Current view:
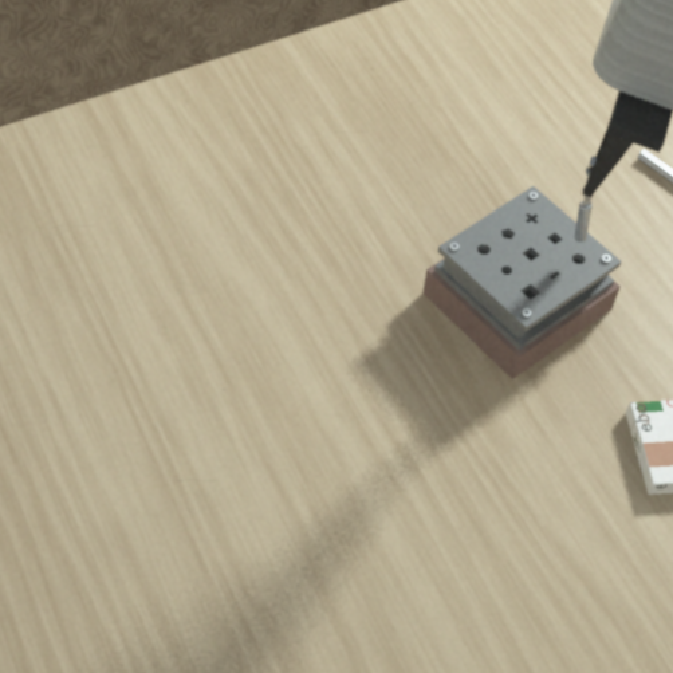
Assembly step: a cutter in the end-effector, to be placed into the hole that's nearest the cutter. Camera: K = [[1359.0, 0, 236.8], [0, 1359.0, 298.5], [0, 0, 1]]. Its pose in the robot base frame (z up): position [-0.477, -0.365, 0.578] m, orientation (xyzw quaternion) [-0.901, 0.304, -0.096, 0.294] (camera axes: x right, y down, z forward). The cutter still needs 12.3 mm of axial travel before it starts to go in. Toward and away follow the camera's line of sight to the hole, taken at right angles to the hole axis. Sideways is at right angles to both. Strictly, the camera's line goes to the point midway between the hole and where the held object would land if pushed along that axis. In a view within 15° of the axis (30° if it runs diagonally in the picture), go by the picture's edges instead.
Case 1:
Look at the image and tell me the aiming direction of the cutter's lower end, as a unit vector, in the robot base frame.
[0.14, -0.01, -0.99]
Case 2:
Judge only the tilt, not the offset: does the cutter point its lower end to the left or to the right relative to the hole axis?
right
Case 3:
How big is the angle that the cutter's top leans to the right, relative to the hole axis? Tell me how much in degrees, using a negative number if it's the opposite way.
-5
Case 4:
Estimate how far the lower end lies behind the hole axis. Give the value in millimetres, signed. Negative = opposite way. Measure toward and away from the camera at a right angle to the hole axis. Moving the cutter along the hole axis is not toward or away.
3.0
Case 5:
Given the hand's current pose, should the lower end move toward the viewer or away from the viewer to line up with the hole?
toward
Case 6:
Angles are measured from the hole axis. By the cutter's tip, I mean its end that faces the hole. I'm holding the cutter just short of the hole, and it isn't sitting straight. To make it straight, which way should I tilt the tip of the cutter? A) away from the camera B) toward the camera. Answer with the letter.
B
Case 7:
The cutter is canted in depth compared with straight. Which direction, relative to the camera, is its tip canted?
Away from the camera
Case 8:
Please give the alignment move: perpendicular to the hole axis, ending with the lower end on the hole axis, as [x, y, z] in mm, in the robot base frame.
[-1.4, -3.5, 0.0]
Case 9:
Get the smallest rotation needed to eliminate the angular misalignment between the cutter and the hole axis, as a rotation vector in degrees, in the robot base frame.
[1, 8, 0]
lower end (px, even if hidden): (580, 237)
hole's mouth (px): (578, 259)
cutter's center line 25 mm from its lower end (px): (585, 208)
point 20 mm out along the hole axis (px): (586, 233)
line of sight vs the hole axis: 40°
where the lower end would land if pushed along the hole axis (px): (575, 253)
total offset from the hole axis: 3.8 mm
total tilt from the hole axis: 8°
